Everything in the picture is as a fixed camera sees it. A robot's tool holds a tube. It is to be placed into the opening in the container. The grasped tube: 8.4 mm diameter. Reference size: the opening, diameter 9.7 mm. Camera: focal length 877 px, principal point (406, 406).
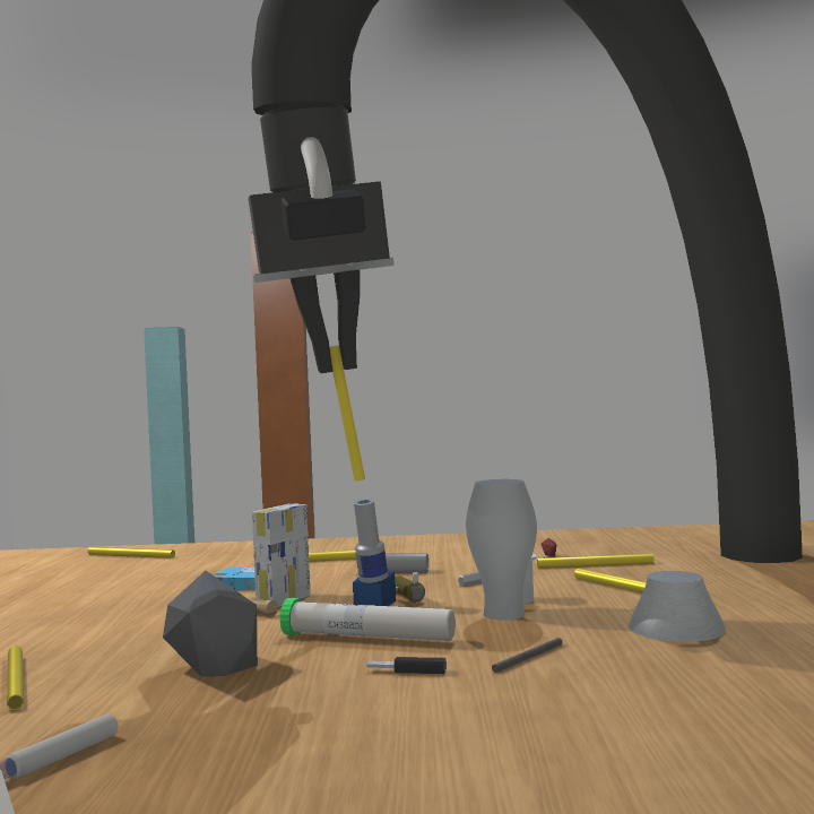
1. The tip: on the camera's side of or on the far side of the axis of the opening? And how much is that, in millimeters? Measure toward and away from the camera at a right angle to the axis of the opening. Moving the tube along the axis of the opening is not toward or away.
Can't tell exactly from this view: probably between 6 mm to the camera's side and 7 mm to the far side. A closer look or another angle would help.

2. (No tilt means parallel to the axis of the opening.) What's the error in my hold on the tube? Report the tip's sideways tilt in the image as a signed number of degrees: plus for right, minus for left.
4°

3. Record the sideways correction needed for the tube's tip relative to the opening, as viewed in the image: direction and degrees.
Left, 4°

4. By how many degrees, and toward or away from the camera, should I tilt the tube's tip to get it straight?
8 degrees, away from the camera.

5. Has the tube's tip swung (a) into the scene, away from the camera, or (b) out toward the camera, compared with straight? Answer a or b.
b

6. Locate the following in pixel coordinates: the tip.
(359, 479)

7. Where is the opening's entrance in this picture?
(363, 501)

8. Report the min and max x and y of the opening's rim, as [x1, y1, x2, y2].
[357, 499, 370, 504]

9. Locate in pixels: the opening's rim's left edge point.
(357, 502)

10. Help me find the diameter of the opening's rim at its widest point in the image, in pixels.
13

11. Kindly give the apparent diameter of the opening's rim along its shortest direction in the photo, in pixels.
4

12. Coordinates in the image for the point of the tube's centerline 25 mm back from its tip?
(353, 447)

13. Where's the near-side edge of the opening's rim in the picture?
(364, 503)

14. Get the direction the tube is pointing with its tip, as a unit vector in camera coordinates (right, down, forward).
[0.19, 0.98, 0.05]

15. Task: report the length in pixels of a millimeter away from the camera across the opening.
0.4

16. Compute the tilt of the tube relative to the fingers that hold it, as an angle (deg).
9

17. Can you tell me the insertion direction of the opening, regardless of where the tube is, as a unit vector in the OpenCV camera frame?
[0.11, 0.97, 0.19]

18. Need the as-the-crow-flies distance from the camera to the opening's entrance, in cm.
66.1 cm

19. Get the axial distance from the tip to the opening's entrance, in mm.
17

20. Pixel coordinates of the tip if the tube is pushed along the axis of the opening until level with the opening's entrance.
(362, 501)

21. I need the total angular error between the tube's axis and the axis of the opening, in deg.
9
